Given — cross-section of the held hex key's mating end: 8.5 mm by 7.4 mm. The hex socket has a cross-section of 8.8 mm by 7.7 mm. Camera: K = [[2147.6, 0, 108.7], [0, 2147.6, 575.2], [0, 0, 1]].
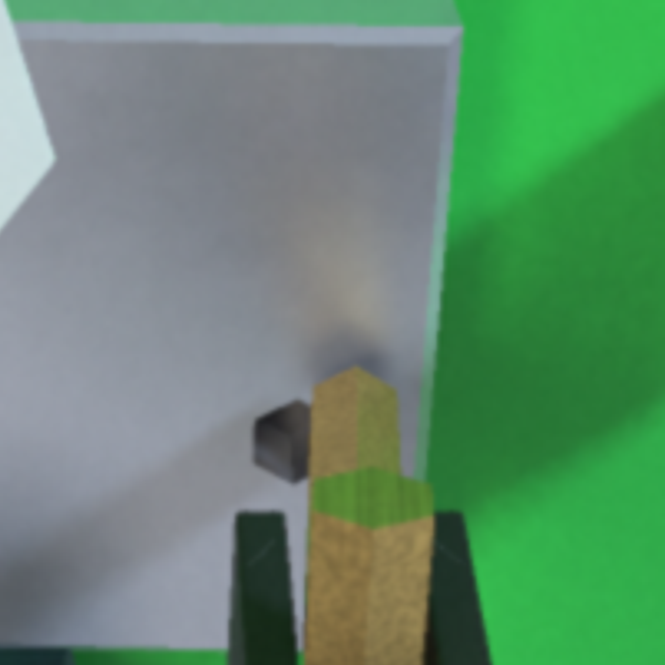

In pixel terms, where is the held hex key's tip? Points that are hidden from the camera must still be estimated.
x=353, y=408
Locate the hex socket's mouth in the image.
x=295, y=442
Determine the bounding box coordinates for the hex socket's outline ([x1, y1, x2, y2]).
[252, 401, 338, 482]
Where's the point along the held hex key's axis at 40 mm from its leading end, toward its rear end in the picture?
x=354, y=642
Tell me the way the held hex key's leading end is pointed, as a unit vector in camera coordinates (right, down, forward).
[0.10, -0.49, 0.87]
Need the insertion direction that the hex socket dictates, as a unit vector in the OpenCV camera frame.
[0.04, -0.50, 0.86]
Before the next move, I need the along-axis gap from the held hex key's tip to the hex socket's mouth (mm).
4.3 mm
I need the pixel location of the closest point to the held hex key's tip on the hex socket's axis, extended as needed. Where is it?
x=296, y=464
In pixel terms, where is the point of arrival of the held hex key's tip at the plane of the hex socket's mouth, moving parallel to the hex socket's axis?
x=350, y=386
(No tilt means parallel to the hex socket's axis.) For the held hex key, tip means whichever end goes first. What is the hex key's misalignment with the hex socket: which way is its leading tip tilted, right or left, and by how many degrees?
Right, 3 degrees
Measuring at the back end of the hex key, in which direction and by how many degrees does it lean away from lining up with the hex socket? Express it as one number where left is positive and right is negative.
+3°
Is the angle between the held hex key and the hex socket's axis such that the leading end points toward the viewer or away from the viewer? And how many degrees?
Away, 1°
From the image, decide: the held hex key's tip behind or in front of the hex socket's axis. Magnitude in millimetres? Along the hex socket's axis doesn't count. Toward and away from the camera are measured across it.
In front, 5.0 mm
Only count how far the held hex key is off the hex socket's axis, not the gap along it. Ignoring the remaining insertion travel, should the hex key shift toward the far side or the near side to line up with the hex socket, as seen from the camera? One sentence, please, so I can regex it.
It should shift toward the far side.
